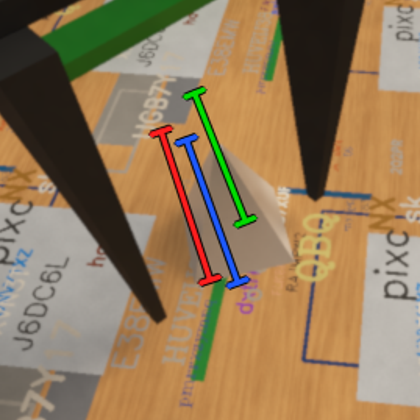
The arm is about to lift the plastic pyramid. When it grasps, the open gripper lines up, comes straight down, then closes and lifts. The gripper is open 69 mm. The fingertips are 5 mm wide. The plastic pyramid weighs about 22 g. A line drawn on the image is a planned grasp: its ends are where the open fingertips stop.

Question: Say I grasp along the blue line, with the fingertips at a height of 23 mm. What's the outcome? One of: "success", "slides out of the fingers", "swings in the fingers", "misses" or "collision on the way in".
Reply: success
